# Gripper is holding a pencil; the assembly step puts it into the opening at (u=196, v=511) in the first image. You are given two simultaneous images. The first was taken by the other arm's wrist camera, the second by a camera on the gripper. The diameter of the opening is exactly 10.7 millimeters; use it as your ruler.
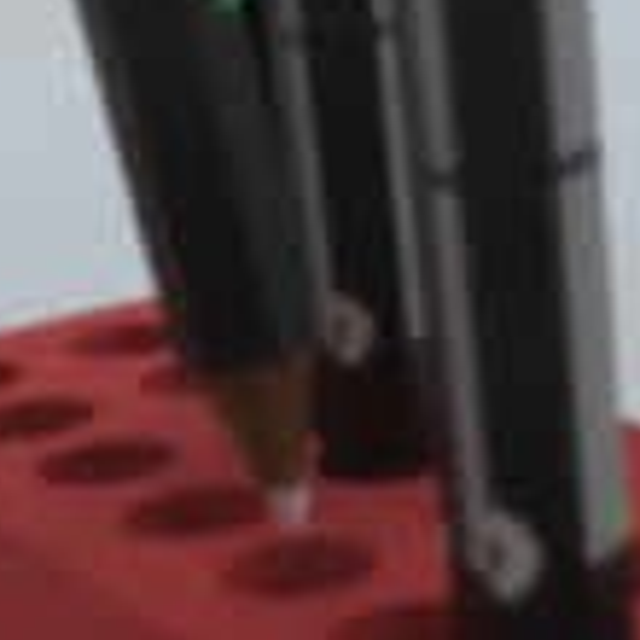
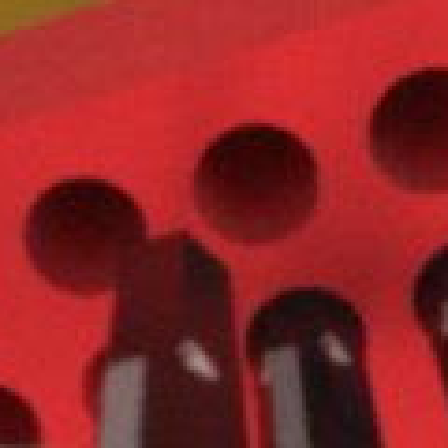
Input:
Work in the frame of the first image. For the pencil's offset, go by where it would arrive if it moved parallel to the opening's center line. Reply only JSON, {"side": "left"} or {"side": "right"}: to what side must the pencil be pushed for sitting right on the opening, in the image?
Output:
{"side": "left"}
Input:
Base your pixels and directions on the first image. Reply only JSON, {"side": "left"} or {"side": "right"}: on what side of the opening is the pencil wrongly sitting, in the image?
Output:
{"side": "right"}
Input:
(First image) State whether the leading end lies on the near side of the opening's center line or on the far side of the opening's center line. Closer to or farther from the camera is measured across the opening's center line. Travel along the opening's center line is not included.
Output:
near side
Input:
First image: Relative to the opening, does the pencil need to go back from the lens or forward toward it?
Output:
Back from the lens, 6.4 mm.
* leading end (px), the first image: [295, 526]
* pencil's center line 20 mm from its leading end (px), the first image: [216, 225]
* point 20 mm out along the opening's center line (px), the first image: [151, 212]
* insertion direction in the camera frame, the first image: [0.10, 0.89, 0.45]
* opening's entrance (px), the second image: [256, 185]
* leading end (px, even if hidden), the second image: [171, 250]
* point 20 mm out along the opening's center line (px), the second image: [264, 274]
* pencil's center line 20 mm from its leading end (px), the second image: [170, 316]
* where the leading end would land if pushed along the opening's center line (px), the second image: [171, 249]
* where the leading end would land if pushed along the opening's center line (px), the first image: [296, 529]
